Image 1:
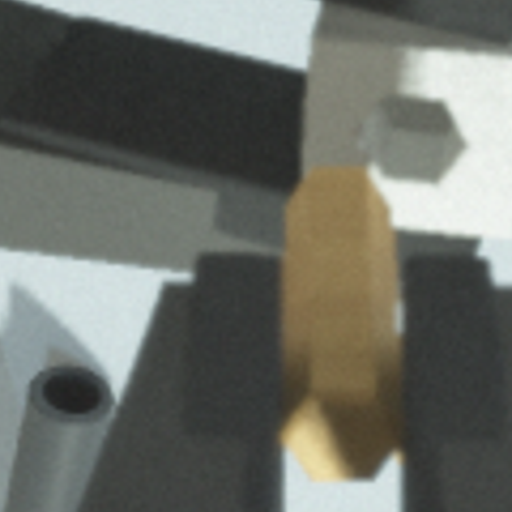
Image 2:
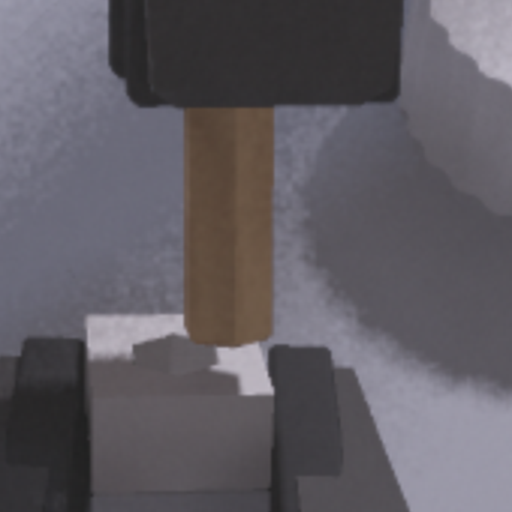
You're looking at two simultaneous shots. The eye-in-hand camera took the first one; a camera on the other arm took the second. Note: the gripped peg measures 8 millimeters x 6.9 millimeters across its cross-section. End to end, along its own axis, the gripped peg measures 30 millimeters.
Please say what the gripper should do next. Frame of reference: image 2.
Swing the gripped peg's rear end 8° to the near side, pivoting on its leading end. Roll it 3° clockwise, as seen from its rear end. Shift the gripped peg 4.5 mm left and 4.4 mm to the far side. Then push it straight in.
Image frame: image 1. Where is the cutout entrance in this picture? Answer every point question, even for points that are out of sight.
(412, 140)
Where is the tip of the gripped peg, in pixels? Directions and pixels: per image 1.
(339, 203)
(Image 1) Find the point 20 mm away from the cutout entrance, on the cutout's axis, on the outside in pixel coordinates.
(383, 280)
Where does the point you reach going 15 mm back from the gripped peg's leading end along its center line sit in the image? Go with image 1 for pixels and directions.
(341, 312)
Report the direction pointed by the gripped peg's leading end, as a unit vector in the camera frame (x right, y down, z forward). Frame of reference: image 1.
[0.02, -0.42, 0.91]
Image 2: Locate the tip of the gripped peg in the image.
(227, 336)
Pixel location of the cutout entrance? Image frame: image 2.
(175, 353)
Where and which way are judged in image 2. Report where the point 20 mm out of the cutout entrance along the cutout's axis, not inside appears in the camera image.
(179, 138)
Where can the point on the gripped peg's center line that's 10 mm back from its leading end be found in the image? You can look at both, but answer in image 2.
(227, 221)
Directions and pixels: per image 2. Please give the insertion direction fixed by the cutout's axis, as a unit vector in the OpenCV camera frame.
[-0.01, 0.94, 0.35]
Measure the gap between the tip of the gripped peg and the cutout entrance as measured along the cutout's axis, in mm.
3.9
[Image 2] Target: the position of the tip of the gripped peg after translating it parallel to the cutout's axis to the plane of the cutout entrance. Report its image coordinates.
(226, 377)
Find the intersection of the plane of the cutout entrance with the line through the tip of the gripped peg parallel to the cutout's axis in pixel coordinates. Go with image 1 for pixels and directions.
(345, 178)
